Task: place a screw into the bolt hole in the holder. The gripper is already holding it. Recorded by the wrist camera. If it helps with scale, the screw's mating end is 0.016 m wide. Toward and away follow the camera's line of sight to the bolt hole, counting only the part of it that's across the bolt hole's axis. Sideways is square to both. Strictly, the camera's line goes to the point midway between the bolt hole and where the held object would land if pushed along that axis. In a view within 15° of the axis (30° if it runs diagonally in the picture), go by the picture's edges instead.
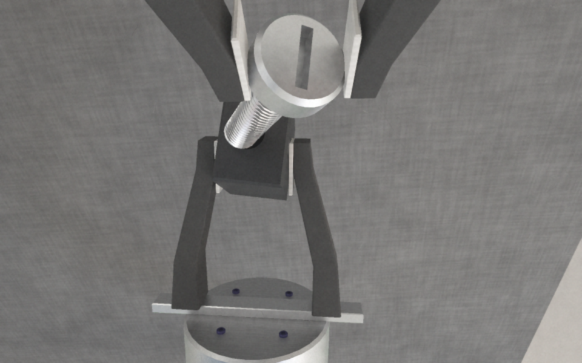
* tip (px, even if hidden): (240, 133)
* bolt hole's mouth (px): (247, 132)
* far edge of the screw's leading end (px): (234, 119)
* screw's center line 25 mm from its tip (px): (255, 115)
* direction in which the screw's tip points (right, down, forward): [-0.37, 0.19, 0.91]
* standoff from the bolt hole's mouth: 3.0 mm
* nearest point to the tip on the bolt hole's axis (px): (246, 130)
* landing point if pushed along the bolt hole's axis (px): (241, 134)
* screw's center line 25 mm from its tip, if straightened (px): (231, 116)
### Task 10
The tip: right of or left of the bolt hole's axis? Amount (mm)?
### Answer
left, 3.3 mm
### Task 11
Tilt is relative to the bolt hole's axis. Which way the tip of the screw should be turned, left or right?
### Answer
It should be turned to the right.
